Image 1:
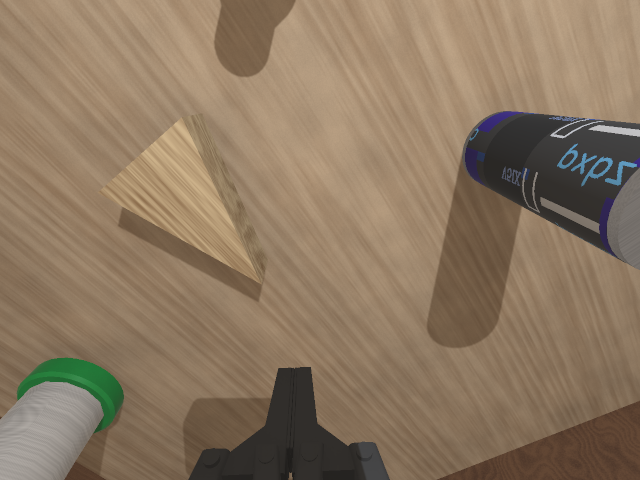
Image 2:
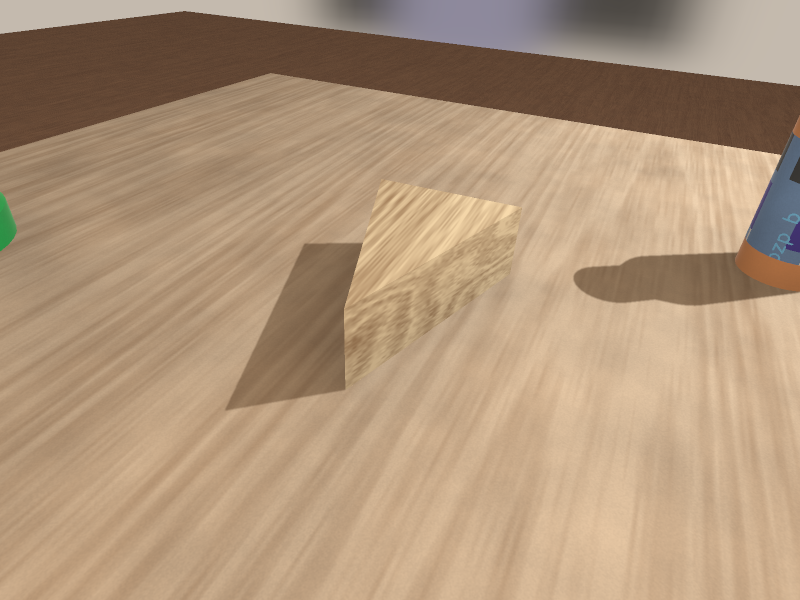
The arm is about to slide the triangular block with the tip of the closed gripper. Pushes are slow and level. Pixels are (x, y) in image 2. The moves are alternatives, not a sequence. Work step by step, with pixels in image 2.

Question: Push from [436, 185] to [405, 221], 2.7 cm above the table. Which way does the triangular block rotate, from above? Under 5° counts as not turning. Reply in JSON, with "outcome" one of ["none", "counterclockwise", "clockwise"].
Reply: Center of mass: [419, 258]
Looking along the push, its line passes 1.5 cm right of the center of mass.
Pushing on the right turns it counterclockwise.
Answer: {"outcome": "counterclockwise"}

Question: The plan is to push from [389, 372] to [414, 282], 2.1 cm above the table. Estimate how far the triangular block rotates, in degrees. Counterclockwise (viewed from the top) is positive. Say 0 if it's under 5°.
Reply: Center of mass: [419, 258]
Looking along the push, its line passes 0.1 cm right of the center of mass.
The fingertip meets that side 59° from head-on, so it slides along it, and the force ends up left of the center of mass.
That turns it clockwise.
Answer: -20

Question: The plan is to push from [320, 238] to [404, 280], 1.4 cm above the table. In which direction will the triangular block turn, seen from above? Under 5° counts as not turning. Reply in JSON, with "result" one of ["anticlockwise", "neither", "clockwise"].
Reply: Center of mass: [419, 258]
Looking along the push, its line passes 1.4 cm right of the center of mass.
Pushing on the right turns it counterclockwise.
Answer: {"result": "anticlockwise"}

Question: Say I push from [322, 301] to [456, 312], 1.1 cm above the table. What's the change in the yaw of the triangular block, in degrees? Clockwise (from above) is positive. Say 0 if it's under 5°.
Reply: Center of mass: [419, 258]
Looking along the push, its line passes 3.1 cm right of the center of mass.
Pushing on the right turns it counterclockwise.
Answer: -48

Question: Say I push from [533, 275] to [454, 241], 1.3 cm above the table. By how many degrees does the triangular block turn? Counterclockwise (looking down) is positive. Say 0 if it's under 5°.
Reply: Center of mass: [419, 258]
Looking along the push, its line passes 3.5 cm right of the center of mass.
Pushing on the right turns it counterclockwise.
Answer: 38
